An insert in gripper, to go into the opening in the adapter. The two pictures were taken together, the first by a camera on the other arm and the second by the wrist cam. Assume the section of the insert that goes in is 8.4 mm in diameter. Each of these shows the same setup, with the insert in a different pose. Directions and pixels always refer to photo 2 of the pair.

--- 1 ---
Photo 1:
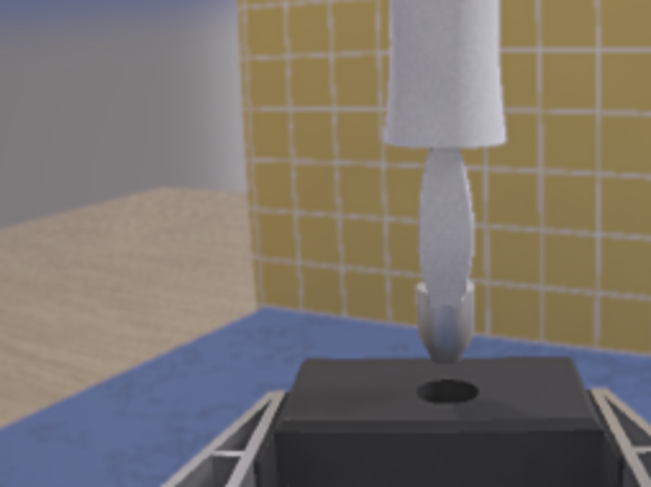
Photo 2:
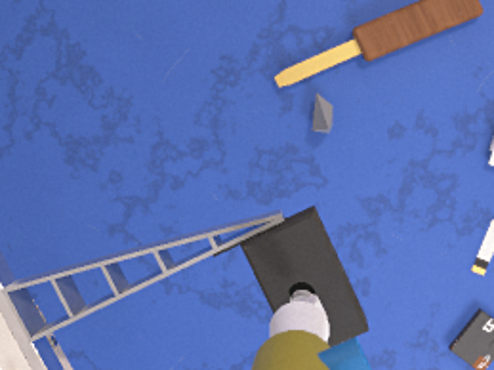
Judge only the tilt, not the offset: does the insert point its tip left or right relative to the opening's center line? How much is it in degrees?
0°
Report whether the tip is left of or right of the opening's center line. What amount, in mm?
right, 0.4 mm
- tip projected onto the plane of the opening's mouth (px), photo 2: (302, 294)

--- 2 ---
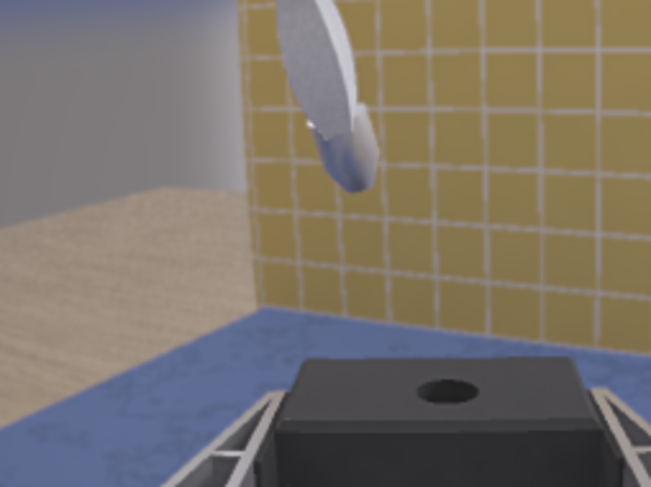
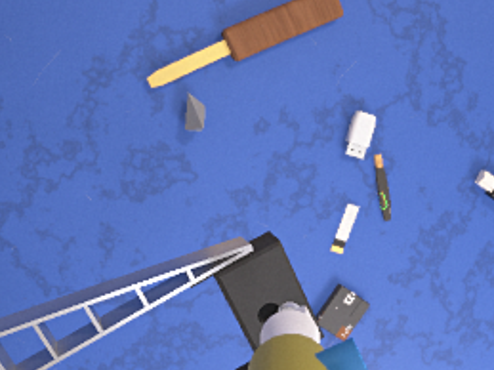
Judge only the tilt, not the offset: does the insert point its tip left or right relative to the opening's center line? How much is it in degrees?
right, 17°
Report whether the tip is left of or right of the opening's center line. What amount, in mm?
left, 1.9 mm
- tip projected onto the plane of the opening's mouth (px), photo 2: (264, 283)

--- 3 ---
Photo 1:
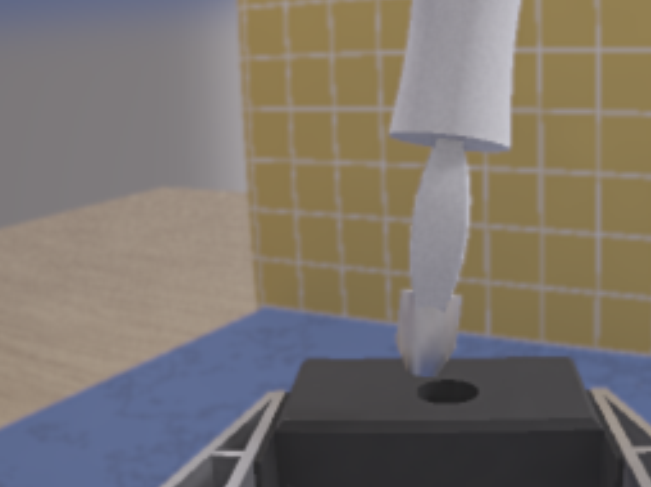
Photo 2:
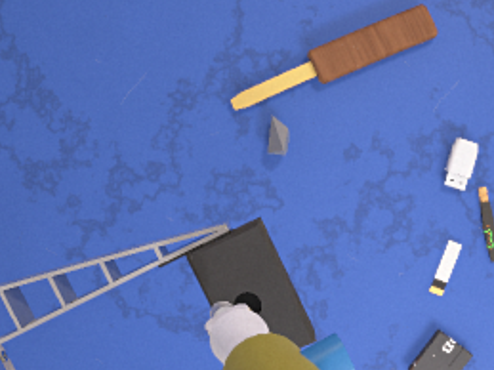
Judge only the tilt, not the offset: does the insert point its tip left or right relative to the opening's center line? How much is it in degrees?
left, 15°
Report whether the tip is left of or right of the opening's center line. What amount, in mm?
left, 8.6 mm
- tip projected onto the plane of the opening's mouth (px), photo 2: (222, 306)

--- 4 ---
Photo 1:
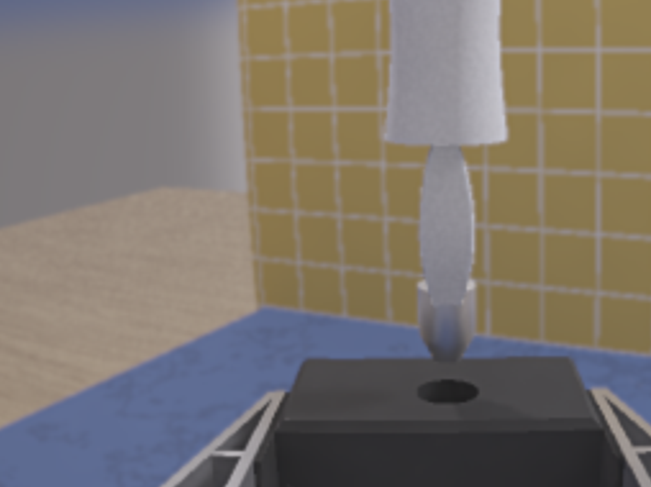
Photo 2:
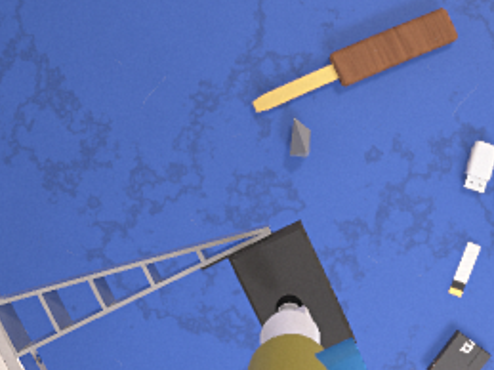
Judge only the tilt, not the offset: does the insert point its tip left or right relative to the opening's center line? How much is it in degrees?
0°
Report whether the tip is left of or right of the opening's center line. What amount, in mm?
0.0 mm
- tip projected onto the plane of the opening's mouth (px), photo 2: (289, 308)
